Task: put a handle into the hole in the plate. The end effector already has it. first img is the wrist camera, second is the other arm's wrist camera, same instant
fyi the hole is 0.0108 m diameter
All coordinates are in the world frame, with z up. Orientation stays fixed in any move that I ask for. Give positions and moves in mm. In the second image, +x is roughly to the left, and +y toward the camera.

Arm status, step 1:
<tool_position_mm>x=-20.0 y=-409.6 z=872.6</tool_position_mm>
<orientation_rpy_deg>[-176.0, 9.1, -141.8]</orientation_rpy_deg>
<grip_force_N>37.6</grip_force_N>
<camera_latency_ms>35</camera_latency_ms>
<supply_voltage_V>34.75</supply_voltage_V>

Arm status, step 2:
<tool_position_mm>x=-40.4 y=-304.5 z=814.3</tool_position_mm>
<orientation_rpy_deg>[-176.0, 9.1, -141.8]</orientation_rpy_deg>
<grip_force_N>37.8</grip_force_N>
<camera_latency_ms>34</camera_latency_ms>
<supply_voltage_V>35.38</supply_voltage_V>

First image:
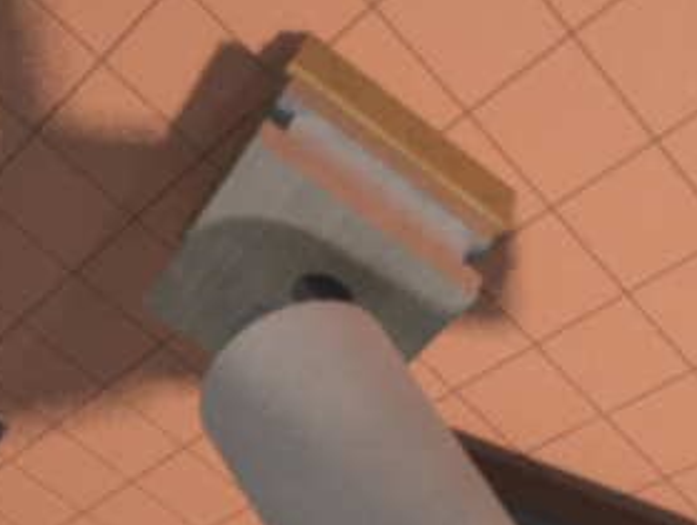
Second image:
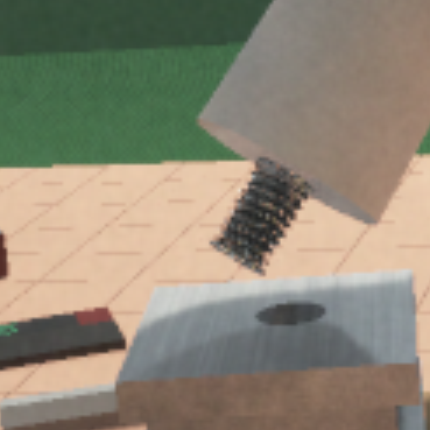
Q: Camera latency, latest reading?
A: 34 ms
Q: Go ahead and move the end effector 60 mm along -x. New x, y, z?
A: x=-100.4 y=-304.5 z=814.3
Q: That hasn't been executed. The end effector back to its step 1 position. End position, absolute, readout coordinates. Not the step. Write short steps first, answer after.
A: Now at x=-40.4 y=-304.5 z=814.3
Move by x=20.4 y=-105.1 z=58.3
x: -40.4 + 20.4 = -20.0
y: -304.5 - 105.1 = -409.6
z: 814.3 + 58.3 = 872.6
So: x=-20.0 y=-409.6 z=872.6
